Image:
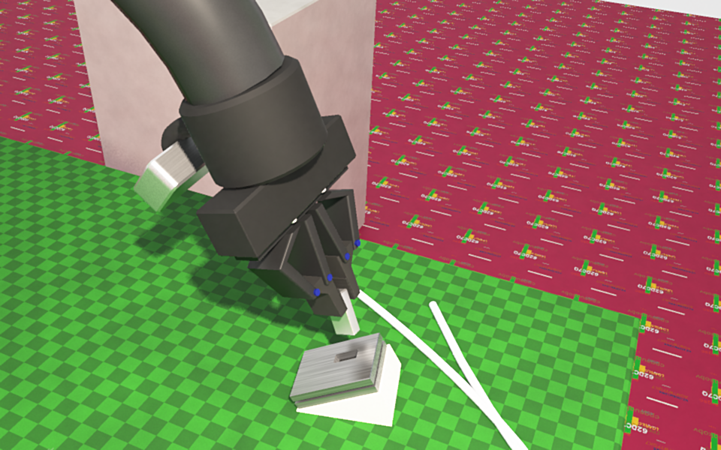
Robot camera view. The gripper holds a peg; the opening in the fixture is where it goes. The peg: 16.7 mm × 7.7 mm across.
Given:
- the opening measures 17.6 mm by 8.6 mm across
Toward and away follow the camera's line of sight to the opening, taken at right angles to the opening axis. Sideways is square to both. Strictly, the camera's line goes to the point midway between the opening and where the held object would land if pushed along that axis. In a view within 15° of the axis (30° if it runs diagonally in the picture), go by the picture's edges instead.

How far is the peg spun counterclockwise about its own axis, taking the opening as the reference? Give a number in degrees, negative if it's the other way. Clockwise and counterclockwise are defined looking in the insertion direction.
-21
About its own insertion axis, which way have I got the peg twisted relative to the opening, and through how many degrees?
Clockwise, through 21 degrees.
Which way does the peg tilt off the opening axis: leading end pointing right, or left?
left
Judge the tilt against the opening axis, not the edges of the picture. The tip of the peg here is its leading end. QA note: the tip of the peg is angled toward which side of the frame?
Left
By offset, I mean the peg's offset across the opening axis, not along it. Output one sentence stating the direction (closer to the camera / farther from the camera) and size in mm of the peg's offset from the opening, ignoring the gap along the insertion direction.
The peg is 12.0 mm farther from the camera.
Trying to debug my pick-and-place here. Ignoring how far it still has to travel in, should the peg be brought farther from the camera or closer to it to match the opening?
Closer
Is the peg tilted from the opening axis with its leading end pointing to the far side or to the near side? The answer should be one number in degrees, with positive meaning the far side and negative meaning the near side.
-10
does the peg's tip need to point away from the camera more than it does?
yes
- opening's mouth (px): x=345, y=356
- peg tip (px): x=348, y=332
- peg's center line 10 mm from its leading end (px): x=344, y=319
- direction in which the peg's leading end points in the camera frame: [0.29, 0.92, 0.27]
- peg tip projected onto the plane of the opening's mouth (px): x=352, y=340
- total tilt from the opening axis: 15°
